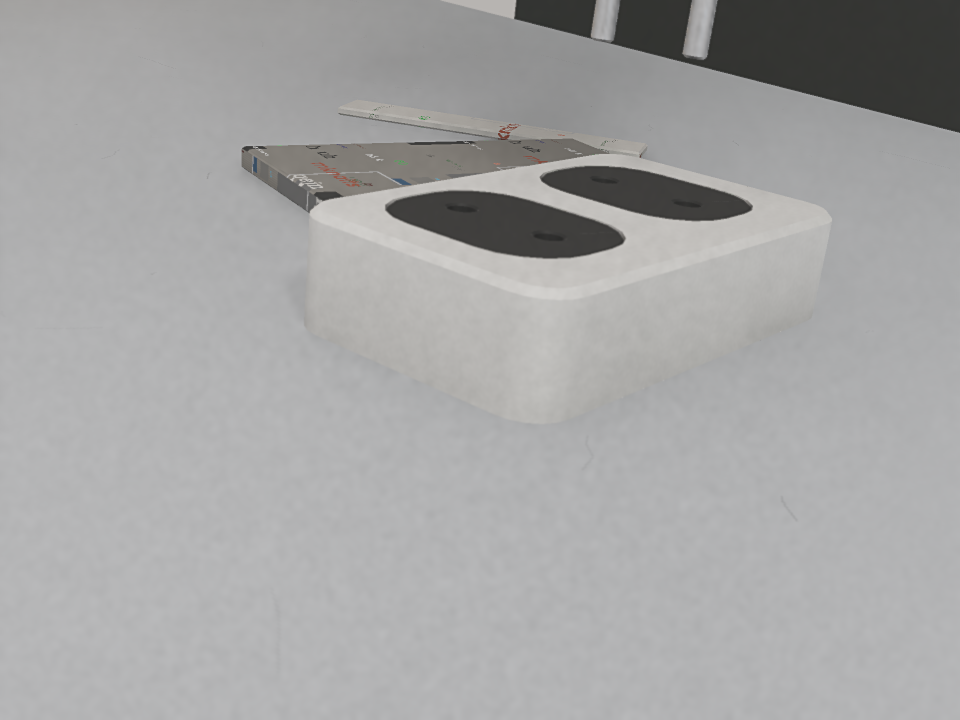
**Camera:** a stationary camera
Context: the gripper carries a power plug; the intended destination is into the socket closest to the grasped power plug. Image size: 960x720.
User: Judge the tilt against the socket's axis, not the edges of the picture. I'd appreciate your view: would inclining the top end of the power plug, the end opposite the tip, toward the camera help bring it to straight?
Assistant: Yes
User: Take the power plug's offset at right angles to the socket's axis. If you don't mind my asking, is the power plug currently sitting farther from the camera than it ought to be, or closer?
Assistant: farther
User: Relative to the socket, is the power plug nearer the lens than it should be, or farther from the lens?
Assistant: Farther
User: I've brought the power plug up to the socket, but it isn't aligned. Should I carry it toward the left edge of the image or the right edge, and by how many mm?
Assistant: The right edge, 3.5 mm
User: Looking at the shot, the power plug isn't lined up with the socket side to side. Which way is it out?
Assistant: Left
